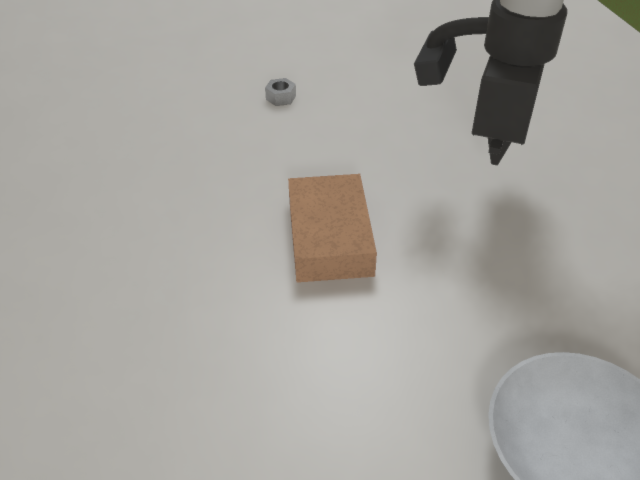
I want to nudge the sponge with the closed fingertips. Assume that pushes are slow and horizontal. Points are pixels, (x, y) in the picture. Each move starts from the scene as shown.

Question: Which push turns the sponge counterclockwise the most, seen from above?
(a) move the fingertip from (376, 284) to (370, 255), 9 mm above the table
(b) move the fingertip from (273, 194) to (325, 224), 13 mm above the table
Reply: (a)

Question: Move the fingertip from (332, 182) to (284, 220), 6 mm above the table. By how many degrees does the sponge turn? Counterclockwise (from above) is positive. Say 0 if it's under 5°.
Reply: 33

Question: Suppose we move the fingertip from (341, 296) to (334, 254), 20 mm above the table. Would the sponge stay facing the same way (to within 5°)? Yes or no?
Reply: Yes

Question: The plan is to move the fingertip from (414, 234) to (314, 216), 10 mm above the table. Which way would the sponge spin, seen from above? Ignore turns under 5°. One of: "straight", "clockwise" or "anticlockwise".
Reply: anticlockwise

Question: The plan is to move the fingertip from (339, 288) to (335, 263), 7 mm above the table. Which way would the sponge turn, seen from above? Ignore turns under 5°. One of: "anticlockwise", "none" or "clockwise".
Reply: none

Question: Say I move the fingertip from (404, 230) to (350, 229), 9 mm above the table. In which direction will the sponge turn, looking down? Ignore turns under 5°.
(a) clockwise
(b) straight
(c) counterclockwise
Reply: b

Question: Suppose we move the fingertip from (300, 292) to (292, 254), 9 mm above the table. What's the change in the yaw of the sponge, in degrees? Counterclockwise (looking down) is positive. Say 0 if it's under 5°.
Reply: -18

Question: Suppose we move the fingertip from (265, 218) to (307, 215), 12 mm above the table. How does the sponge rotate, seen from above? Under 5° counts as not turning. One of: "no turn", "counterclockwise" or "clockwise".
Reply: clockwise
